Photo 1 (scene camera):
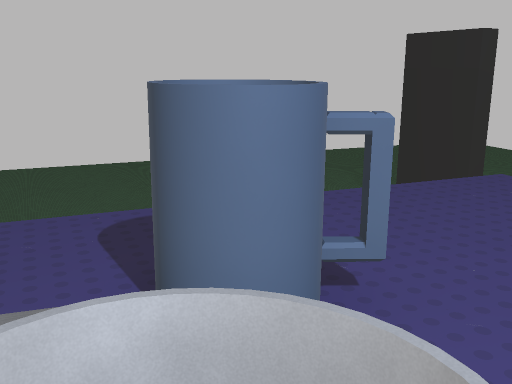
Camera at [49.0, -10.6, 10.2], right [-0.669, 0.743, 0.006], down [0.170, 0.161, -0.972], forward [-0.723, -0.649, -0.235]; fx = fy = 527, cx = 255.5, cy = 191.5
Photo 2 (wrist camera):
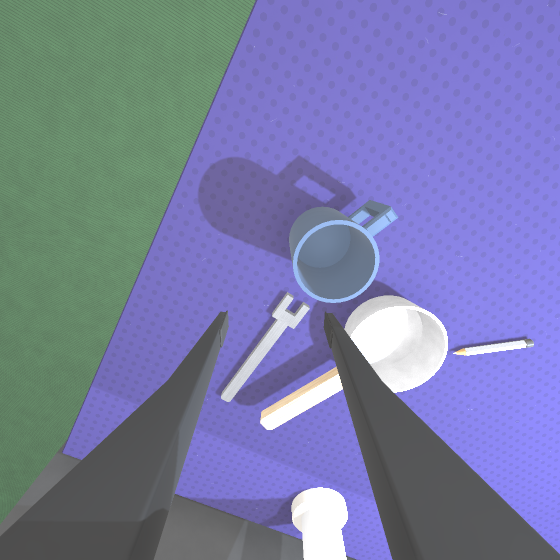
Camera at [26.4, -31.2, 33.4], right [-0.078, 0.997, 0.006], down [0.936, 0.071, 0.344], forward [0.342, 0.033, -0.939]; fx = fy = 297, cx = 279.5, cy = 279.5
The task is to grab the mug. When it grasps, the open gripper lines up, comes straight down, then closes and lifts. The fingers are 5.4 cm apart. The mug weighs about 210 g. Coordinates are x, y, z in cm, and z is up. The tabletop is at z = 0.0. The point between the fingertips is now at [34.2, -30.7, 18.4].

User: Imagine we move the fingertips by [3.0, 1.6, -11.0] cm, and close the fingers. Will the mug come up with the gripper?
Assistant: No.

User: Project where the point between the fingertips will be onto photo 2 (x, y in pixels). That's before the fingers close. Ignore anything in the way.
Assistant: [291, 294]

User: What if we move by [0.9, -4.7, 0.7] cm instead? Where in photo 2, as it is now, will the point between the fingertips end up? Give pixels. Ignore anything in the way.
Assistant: [188, 334]

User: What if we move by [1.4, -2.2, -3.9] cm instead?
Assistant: [244, 309]
